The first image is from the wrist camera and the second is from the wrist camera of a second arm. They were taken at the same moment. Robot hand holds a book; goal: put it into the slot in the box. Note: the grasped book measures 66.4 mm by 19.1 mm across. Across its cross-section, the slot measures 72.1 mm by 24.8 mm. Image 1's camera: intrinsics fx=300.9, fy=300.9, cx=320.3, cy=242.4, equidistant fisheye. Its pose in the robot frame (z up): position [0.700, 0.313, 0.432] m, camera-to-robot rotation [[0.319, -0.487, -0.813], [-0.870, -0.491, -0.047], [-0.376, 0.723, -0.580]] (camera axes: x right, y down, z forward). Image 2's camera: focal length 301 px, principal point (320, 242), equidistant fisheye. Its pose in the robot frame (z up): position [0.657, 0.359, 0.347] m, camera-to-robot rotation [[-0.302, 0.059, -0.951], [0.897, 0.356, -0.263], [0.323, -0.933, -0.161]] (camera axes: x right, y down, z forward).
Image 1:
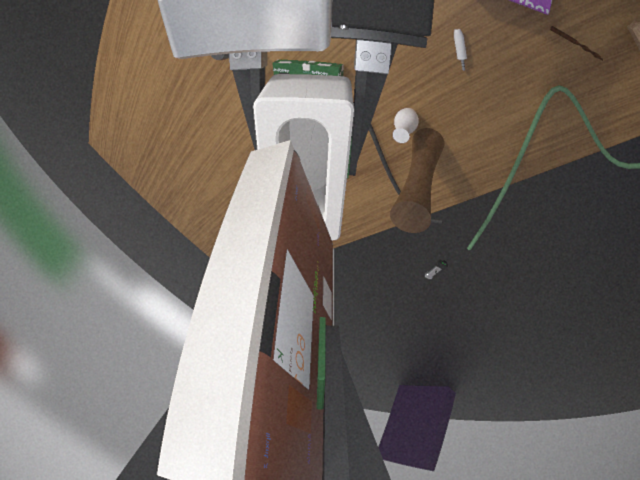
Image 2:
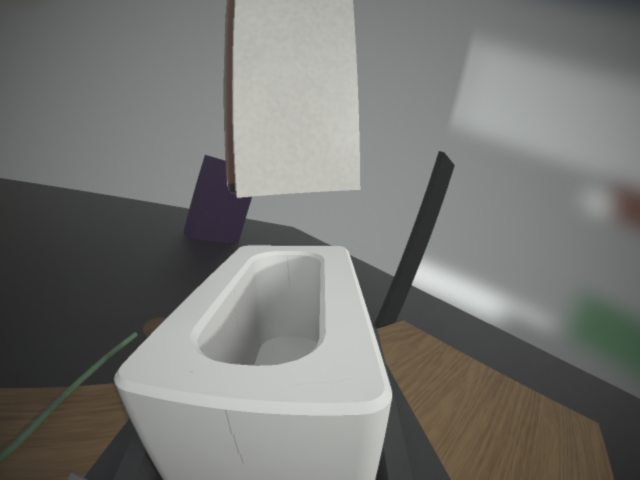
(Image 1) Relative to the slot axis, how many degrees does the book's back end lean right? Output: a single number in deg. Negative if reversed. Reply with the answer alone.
1
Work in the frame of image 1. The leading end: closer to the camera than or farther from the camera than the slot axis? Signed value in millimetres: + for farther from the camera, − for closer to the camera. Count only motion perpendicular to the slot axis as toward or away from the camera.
-6
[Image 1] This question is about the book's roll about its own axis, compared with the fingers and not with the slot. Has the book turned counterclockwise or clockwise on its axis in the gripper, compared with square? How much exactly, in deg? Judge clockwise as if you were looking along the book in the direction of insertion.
counterclockwise, 18 deg
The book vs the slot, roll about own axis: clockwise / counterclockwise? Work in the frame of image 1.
counterclockwise
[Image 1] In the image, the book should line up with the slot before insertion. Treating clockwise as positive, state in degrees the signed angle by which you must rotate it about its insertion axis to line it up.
+18°
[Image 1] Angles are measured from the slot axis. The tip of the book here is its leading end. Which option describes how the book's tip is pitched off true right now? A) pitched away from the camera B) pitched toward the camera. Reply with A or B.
A
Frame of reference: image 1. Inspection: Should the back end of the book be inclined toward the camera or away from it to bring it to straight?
The back end should be inclined 2° away from the camera.
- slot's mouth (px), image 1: (303, 181)
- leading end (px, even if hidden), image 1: (297, 207)
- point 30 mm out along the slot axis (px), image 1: (297, 219)
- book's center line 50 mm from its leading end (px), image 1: (286, 302)
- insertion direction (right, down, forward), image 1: [0.06, -0.75, 0.66]
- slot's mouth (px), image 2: (275, 284)
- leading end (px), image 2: (266, 182)
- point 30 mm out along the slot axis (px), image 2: (272, 174)
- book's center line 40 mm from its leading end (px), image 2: (264, 26)
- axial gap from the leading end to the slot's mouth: 28 mm
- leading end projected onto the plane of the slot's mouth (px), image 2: (271, 293)
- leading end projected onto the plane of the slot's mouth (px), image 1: (303, 172)
